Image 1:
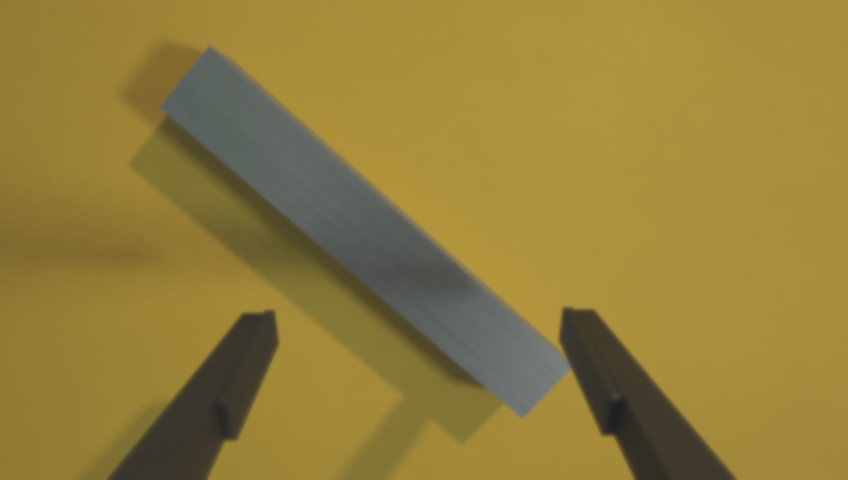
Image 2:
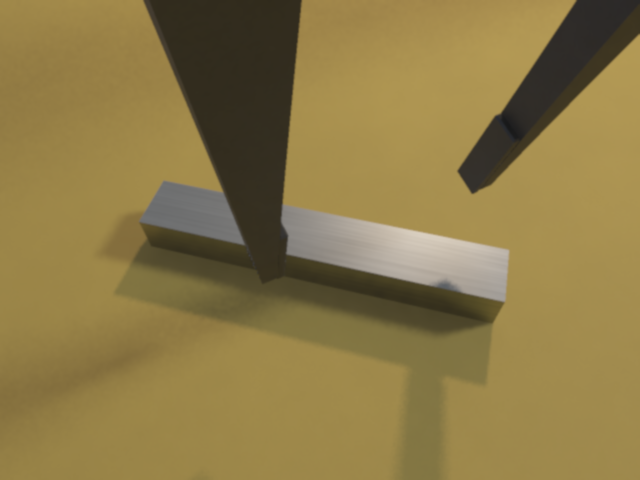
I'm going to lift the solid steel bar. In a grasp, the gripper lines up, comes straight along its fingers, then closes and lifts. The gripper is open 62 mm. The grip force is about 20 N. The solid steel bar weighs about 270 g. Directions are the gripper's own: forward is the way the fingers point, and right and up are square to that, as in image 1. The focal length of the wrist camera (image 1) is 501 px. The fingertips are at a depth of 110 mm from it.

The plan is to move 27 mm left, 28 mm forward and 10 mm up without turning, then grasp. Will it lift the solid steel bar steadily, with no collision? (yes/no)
no
